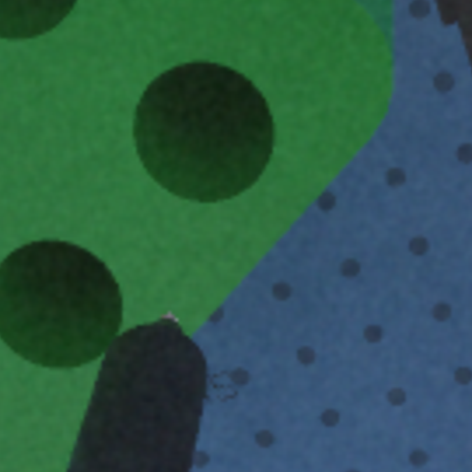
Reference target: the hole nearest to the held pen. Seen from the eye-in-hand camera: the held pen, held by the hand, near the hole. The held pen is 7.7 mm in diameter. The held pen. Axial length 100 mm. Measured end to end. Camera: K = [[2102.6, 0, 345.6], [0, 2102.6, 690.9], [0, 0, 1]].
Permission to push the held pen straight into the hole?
Yes. It's lined up and straight, so slide it straight in.
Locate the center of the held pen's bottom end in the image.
(169, 318)
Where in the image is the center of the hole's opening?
(203, 133)
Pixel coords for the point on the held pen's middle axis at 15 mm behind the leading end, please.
(149, 394)
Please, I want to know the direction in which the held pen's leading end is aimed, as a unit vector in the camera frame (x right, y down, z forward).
[0.02, -0.51, 0.86]
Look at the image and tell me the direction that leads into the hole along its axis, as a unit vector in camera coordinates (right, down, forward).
[0.02, -0.51, 0.86]
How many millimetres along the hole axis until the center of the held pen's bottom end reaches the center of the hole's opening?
44.3 mm
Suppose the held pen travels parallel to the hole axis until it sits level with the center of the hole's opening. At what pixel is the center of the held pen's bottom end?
(213, 151)
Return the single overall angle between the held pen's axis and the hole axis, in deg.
0°
